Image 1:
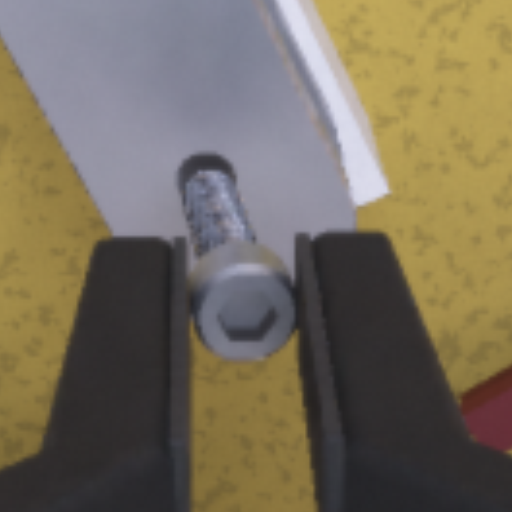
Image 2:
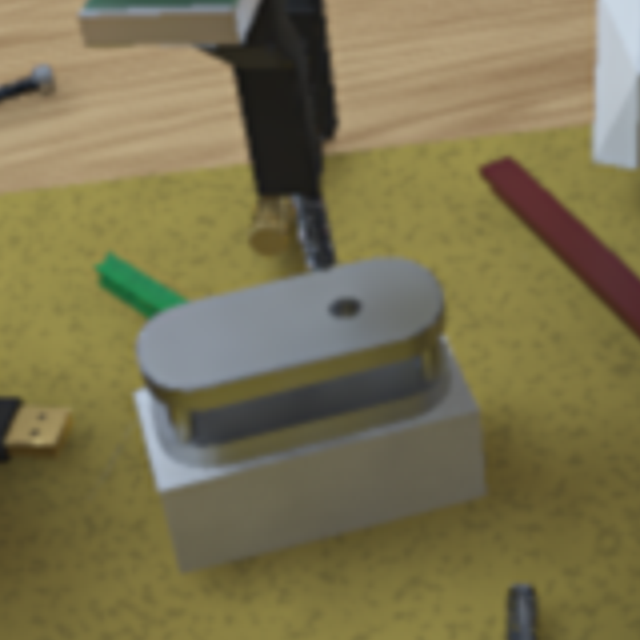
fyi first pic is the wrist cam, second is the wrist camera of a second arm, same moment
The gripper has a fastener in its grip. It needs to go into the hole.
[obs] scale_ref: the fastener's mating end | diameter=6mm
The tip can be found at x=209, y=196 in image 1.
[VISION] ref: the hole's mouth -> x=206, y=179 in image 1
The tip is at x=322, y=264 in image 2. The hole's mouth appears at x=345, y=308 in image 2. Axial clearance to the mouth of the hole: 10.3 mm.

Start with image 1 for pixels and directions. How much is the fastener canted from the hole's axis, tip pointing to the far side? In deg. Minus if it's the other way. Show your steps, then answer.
Tip at x=209, y=196
20 mm back along its center line: x=235, y=279
If it were straight, that would be at x=212, y=298
The difference has a component of 17.6 px to the near side
At about 9.68 px/mm, that's 17.6 / 9.68 = 1.8 mm
Its back end leans asin(1.8 / 20) = 5° that way, so its tip points to the far side
=> +5

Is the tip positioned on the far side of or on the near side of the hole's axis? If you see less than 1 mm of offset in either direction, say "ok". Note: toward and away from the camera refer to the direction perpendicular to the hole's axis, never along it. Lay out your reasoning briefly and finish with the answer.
Image 1: tip at x=209, y=196, hole at x=206, y=179
Image 2: tip at x=322, y=264, hole at x=345, y=308
Let g be the gap along the axis, d the offset away from image 1's camera, and s the offset to the right in image 1
s ≈ 0.3 mm
In image 1 it looks 1.7 mm out along the axis: 0.45 g + 0.89 d = 1.7
In image 2 it looks 8.8 mm out along the axis: 0.78 g - 0.15 d + 0.6 s = 8.8
Solving: g = 10.4 mm, d = -3.4 mm
=> Near side

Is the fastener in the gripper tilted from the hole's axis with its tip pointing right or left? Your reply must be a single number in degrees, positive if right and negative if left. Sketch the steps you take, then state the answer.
Tip at x=209, y=196
20 mm back along its center line: x=235, y=279
If it were straight, that would be at x=212, y=298
The difference has a component of 23.3 px right
At about 11.15 px/mm, that's 23.3 / 11.15 = 2.1 mm
Its back end leans asin(2.1 / 20) = 6° that way, so its tip points left
=> -6

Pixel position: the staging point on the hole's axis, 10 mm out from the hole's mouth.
x=207, y=222

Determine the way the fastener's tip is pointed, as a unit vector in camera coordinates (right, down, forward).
[-0.08, -0.28, 0.96]

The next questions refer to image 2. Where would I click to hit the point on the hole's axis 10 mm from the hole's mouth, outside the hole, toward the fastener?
x=339, y=267

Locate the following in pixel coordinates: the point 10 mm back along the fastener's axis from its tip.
x=313, y=219

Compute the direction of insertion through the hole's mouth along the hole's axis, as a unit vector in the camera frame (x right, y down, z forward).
[0.14, 0.78, 0.61]

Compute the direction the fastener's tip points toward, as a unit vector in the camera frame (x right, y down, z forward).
[0.20, 0.84, 0.50]

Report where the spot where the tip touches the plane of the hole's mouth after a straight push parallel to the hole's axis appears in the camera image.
x=328, y=306

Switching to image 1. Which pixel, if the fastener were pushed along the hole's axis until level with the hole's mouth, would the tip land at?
x=208, y=152
